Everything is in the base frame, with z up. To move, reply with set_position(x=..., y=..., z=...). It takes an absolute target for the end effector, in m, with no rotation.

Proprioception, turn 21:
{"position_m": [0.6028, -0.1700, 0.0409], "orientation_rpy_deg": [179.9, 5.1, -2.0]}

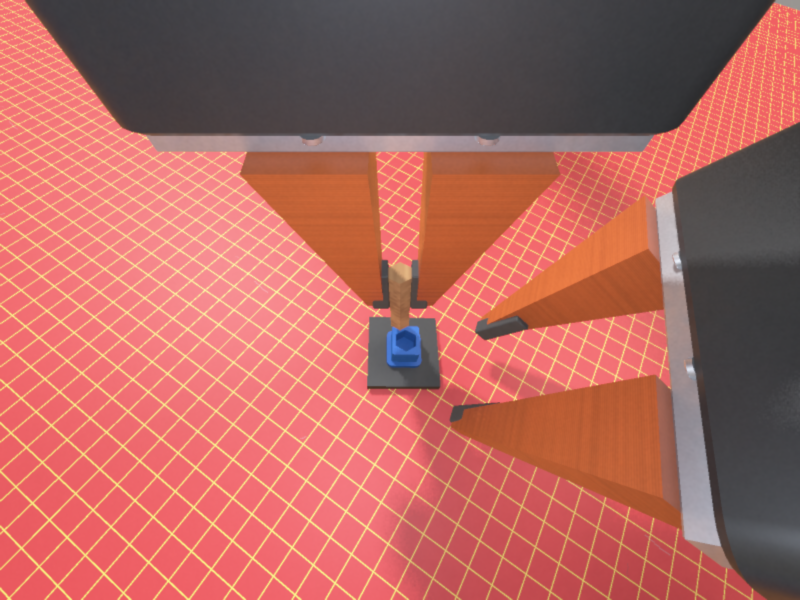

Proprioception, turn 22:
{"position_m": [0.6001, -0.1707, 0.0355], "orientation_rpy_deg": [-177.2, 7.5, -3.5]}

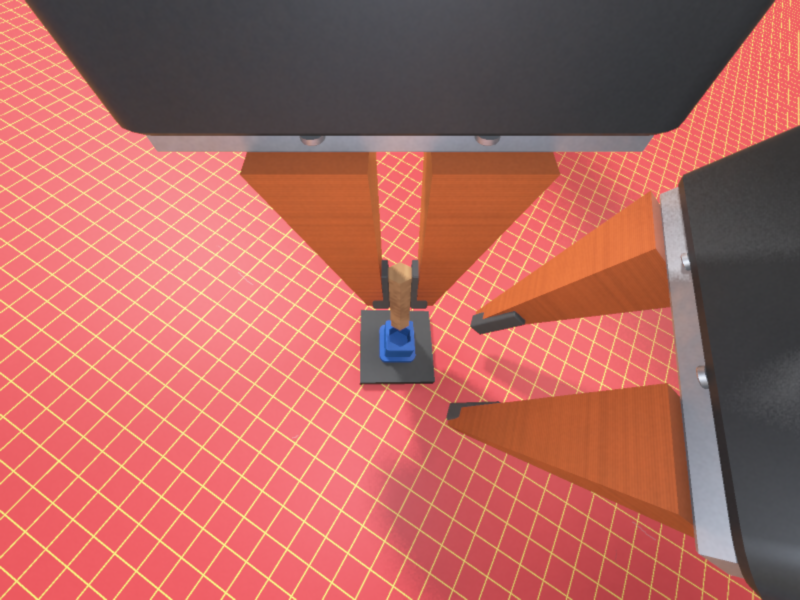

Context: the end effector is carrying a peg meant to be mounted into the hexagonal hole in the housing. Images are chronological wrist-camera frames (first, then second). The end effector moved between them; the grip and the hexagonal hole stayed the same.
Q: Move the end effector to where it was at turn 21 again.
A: set_position(x=0.6028, y=-0.1700, z=0.0409)
